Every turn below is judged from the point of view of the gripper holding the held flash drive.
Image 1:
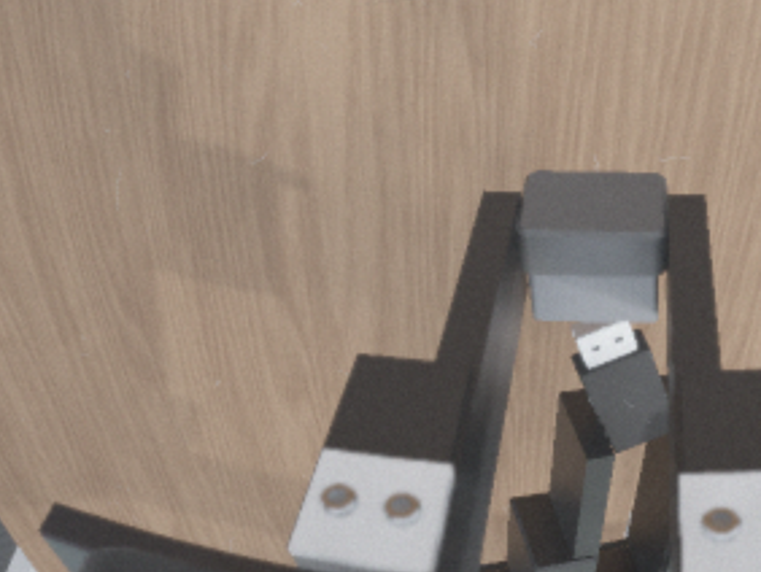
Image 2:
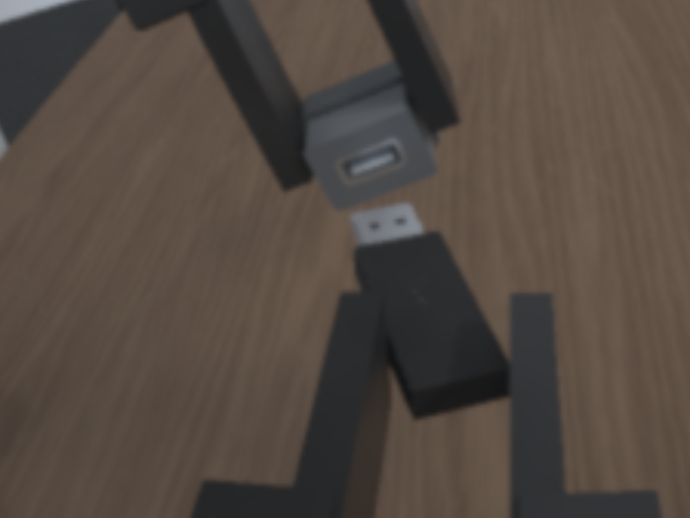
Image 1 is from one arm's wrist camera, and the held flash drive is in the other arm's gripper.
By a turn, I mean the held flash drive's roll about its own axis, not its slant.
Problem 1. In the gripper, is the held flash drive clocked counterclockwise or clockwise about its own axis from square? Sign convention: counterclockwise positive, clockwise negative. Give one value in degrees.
-1
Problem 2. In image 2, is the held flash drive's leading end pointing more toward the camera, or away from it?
Away
